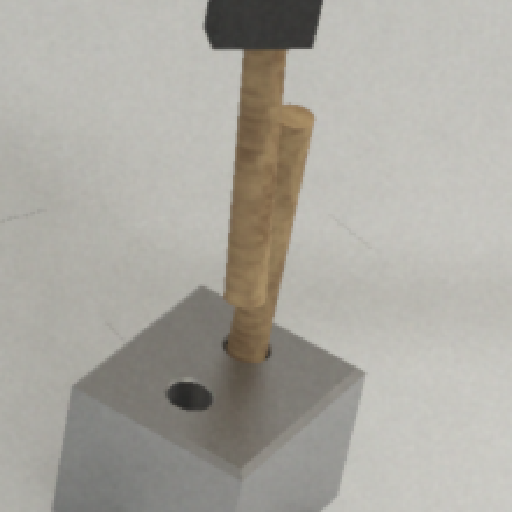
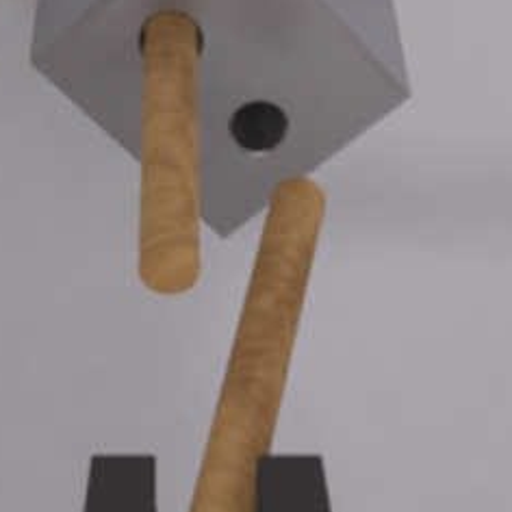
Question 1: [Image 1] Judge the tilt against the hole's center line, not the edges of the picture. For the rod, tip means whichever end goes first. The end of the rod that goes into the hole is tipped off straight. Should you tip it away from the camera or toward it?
away

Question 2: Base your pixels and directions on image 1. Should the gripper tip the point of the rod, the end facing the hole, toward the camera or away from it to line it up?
Away from it

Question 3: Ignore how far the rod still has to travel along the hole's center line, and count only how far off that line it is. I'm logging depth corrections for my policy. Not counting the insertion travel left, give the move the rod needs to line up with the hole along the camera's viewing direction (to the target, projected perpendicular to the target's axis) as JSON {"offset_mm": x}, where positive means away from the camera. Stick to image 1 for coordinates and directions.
{"offset_mm": 1.8}

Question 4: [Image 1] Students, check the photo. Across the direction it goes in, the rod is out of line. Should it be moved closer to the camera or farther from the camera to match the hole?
Farther

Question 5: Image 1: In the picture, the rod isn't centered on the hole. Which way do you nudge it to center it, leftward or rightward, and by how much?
Leftward, 4.9 mm

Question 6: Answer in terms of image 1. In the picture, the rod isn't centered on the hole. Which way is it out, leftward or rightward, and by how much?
Rightward, 4.9 mm

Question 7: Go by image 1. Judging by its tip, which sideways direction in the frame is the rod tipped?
Right

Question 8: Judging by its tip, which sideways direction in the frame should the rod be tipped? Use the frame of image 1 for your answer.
Left
